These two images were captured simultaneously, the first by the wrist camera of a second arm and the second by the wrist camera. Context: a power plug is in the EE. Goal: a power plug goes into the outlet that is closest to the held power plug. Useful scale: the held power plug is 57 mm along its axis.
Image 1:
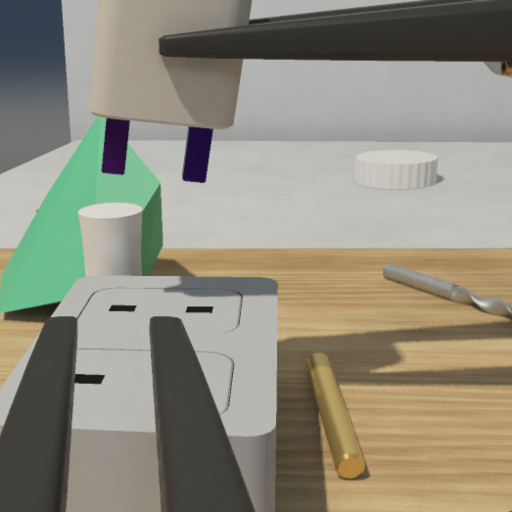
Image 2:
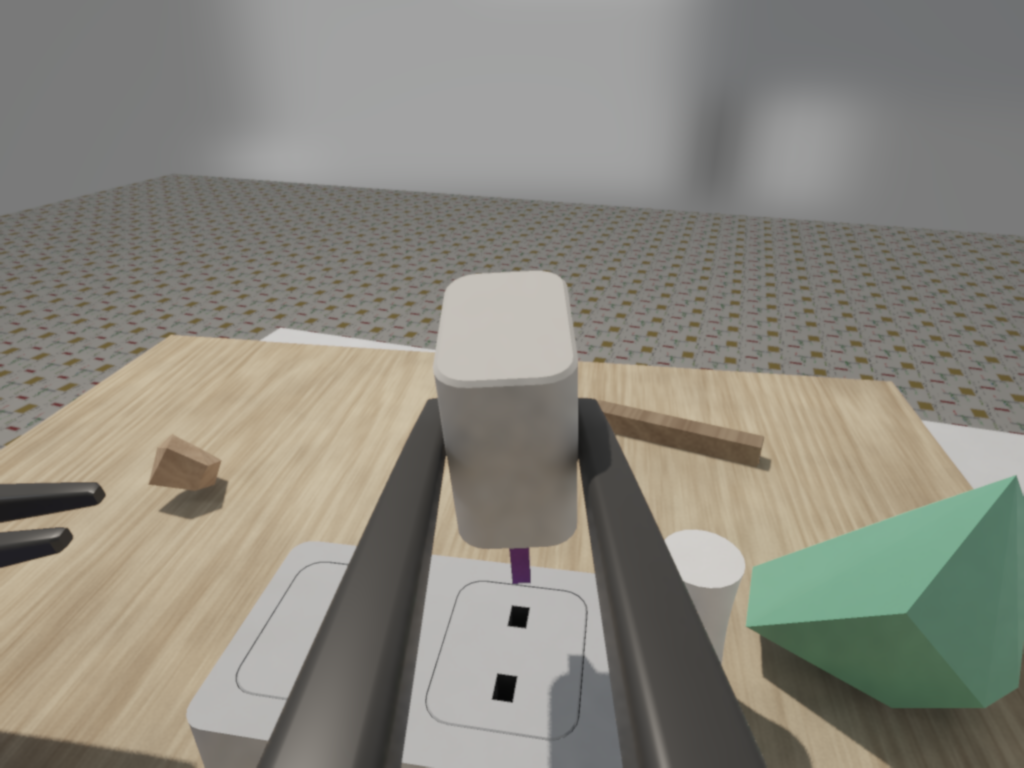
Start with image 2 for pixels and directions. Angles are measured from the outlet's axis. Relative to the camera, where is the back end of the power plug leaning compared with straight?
Toward the camera

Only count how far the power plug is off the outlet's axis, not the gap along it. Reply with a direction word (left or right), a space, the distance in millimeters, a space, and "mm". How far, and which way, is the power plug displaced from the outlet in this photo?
right 1.9 mm

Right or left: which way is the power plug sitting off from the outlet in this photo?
right

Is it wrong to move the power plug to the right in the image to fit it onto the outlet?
Yes

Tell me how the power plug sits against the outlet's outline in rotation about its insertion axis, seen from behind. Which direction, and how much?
Counterclockwise, 9 degrees

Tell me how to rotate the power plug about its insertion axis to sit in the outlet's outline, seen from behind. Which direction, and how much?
Clockwise, 9 degrees

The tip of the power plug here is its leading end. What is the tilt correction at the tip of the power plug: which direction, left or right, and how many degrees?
Left, 3°

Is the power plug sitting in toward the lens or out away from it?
out

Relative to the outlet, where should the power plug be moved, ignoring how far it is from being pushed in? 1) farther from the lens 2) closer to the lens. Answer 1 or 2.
2

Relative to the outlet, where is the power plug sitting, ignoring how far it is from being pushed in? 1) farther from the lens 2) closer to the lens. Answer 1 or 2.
1
